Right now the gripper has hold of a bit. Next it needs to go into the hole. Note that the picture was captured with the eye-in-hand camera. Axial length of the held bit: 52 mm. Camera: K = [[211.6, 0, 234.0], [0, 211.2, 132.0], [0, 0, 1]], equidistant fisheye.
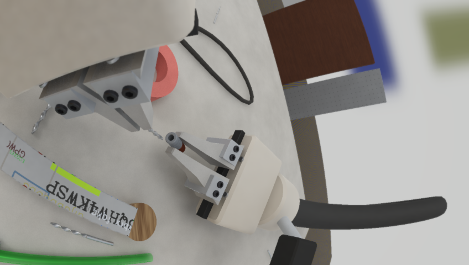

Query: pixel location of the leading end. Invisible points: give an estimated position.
(161, 138)
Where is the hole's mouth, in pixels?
(170, 137)
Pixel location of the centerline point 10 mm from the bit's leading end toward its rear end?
(156, 134)
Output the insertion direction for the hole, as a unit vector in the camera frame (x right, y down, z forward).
[0.05, 0.39, 0.92]
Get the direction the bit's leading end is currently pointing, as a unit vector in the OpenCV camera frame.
[0.04, 0.30, 0.95]
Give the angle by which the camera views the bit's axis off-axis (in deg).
27
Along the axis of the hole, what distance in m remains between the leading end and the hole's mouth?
0.001 m
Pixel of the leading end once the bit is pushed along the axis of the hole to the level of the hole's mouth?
(161, 138)
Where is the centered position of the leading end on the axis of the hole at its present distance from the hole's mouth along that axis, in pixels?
(170, 137)
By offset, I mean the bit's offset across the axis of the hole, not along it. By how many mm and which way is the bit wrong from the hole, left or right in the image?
7 mm left
